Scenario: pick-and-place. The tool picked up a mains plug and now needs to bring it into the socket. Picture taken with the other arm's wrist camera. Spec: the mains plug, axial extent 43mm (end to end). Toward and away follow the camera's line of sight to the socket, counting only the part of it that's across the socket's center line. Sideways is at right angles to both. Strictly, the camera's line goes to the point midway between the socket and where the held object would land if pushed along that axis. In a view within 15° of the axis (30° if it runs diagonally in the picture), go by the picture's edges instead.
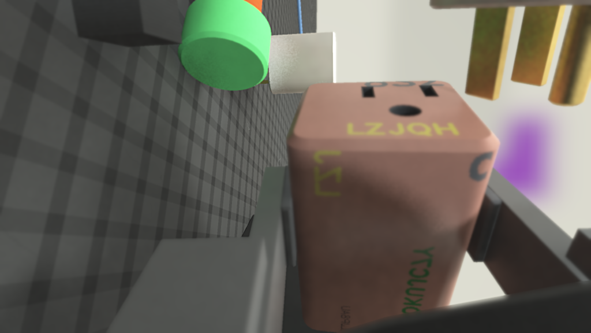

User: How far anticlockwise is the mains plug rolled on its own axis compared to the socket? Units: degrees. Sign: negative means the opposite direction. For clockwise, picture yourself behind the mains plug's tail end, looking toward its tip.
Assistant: 31

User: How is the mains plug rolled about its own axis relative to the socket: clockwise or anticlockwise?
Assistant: Anticlockwise

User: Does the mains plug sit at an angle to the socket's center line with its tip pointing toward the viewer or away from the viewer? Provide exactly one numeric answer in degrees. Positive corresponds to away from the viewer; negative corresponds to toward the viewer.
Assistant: -1

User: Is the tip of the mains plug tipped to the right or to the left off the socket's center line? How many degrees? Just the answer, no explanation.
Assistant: Right, 5°

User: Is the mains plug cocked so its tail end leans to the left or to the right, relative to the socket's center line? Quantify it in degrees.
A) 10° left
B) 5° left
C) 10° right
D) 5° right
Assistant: B

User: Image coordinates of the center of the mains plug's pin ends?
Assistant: (530,95)

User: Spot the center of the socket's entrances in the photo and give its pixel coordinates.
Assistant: (400,99)

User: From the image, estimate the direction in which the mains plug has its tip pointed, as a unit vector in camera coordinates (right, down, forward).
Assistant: [0.13, 0.87, 0.47]

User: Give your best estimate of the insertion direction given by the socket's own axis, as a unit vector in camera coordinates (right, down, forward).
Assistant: [0.07, 0.85, 0.53]

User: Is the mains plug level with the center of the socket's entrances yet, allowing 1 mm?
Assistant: Yes

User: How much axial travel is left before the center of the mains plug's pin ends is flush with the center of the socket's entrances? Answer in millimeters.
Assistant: 1 mm

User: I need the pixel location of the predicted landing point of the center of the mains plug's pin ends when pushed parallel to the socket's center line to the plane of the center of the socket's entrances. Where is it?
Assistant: (528,100)

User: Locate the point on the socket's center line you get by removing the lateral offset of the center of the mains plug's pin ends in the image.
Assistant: (401,95)
